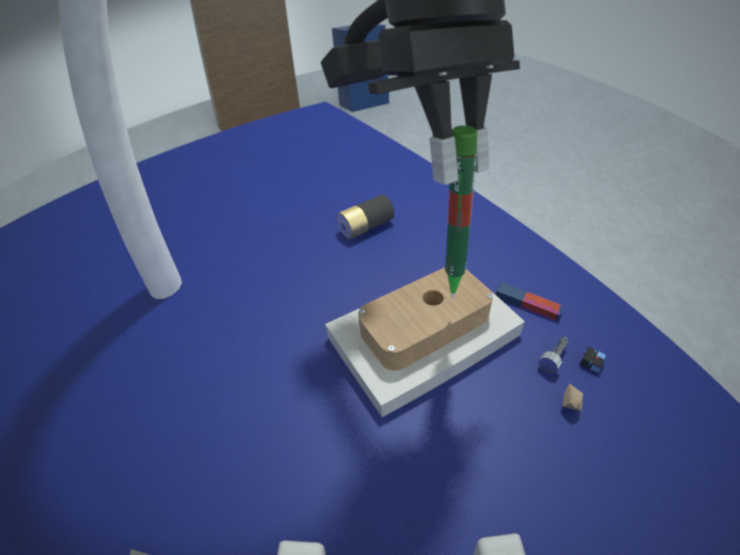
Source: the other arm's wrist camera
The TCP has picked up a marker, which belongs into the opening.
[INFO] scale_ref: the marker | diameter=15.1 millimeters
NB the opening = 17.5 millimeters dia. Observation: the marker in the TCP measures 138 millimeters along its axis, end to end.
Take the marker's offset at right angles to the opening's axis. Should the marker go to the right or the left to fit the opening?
It should go to the left.

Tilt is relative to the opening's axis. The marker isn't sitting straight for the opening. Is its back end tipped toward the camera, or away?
Toward

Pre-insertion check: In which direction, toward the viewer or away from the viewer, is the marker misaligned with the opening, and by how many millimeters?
Toward the viewer, 17 mm

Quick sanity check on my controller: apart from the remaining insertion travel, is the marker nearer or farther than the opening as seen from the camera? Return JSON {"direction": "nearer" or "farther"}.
{"direction": "nearer"}
